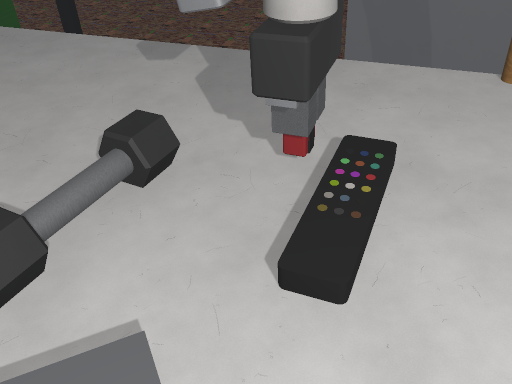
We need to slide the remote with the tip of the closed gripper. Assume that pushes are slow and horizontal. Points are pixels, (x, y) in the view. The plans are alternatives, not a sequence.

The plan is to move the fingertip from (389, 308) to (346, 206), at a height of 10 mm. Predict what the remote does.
It slides, and turns clockwise by about 10° (seen from above).

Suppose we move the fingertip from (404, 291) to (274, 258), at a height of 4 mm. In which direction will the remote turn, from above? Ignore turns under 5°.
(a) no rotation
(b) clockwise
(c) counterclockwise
b

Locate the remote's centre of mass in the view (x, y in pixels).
(345, 204)
